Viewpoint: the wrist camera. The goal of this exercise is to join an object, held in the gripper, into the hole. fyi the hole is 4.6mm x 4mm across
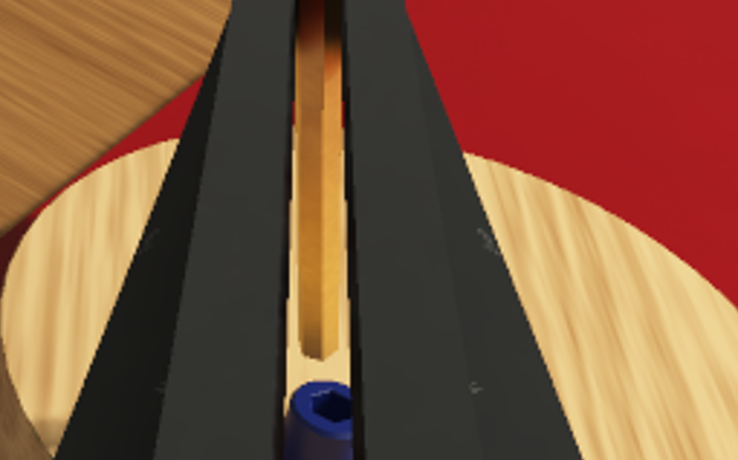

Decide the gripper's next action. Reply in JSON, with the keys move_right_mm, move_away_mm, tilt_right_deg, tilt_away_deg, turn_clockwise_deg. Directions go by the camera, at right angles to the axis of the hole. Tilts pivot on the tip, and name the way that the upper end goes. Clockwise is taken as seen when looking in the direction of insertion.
{"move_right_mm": 2.7, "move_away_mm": -1.9, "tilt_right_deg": 8, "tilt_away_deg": 20, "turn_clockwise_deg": 9}
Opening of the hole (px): x=333, y=406
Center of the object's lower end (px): x=318, y=345
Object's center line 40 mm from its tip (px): x=318, y=51
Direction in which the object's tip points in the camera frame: [0.00, 0.79, 0.61]
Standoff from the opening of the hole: 5 mm
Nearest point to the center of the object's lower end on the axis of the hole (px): x=343, y=364
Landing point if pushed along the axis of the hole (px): x=308, y=386
